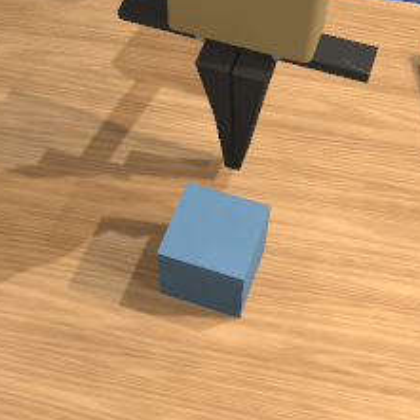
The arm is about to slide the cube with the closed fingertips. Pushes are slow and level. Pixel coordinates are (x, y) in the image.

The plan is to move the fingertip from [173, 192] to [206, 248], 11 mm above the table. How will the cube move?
It slides along with almost no turn.
